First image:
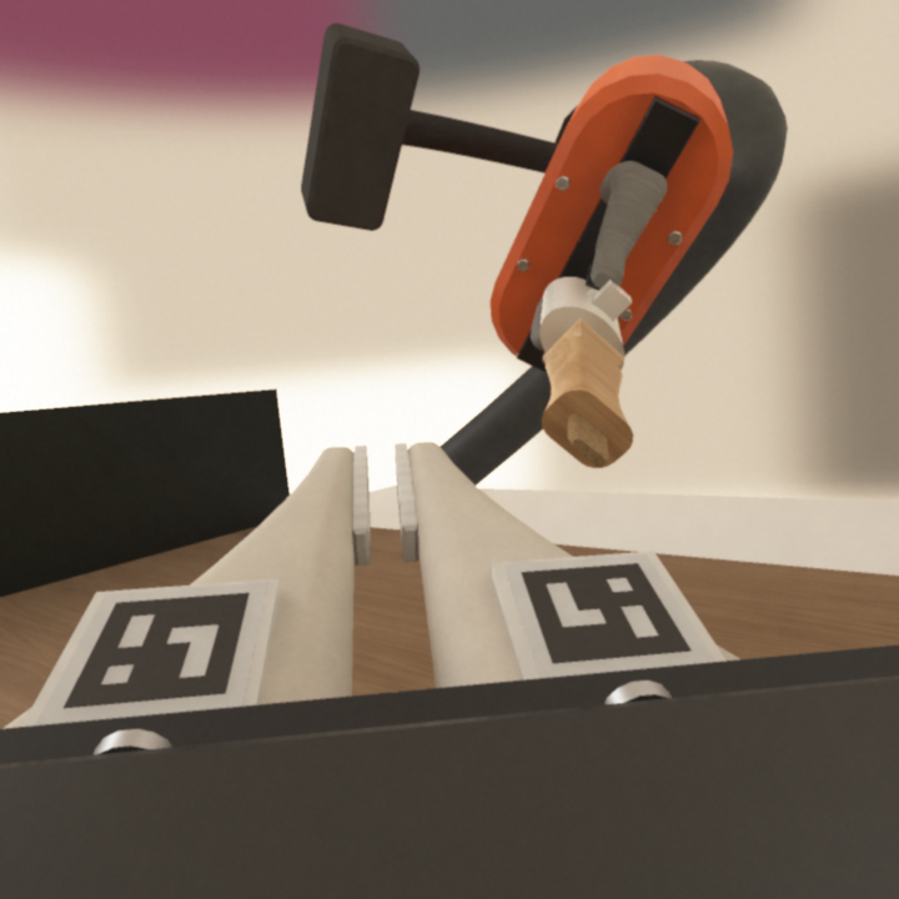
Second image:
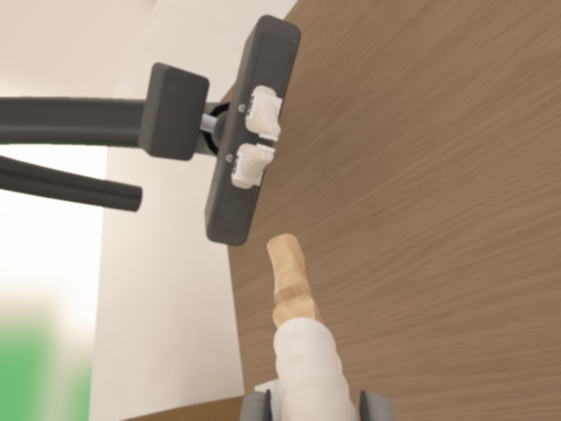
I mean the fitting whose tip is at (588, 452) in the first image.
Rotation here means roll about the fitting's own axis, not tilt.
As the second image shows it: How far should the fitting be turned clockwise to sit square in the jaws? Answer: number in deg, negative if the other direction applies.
17
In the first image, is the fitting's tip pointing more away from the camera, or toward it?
toward
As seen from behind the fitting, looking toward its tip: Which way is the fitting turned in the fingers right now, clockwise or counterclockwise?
counterclockwise
